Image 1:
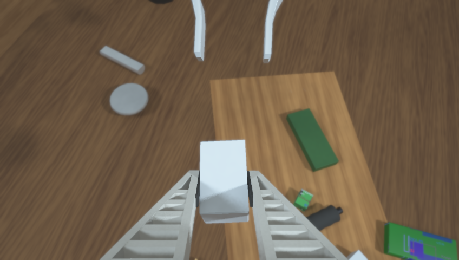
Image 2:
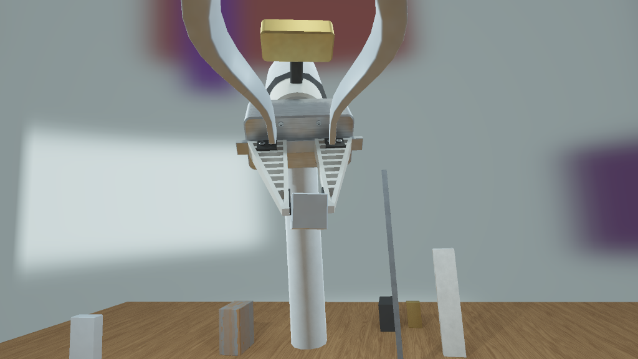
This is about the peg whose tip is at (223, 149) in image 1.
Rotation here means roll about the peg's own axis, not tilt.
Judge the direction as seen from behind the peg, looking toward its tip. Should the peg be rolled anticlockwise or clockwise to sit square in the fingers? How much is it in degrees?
clockwise, 4 degrees
